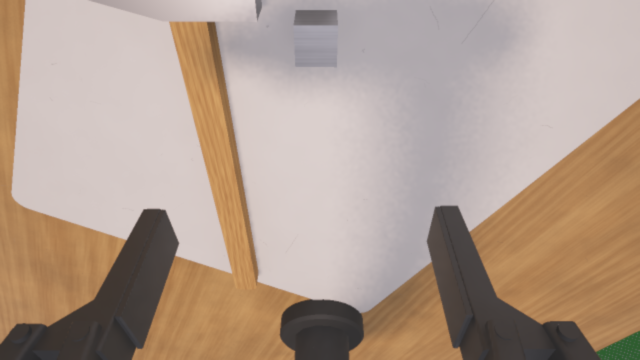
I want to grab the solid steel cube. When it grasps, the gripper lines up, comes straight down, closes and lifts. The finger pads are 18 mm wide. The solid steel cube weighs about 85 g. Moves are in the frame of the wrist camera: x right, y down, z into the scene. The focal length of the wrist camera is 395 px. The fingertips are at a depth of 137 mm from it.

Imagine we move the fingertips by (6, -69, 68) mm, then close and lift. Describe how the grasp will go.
The fingers miss it, and close on air.

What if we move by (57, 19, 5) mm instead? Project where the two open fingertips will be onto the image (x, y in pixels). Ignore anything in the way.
(336, 277) and (586, 275)

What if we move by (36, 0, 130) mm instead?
(298, 203) and (430, 202)
